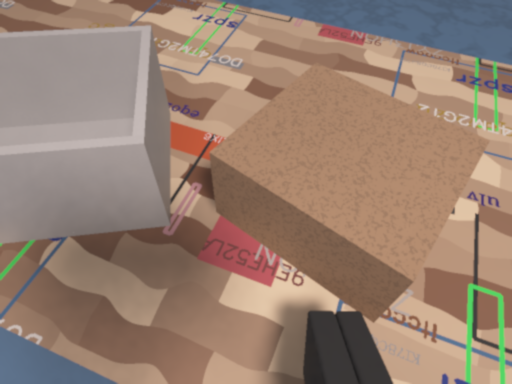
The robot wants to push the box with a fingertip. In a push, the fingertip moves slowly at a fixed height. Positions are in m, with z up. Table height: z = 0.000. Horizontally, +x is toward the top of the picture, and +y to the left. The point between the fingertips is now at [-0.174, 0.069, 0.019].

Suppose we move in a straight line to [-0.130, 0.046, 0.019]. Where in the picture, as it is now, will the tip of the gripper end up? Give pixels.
[373, 227]

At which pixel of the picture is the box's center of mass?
[341, 179]

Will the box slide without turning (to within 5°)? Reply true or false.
false
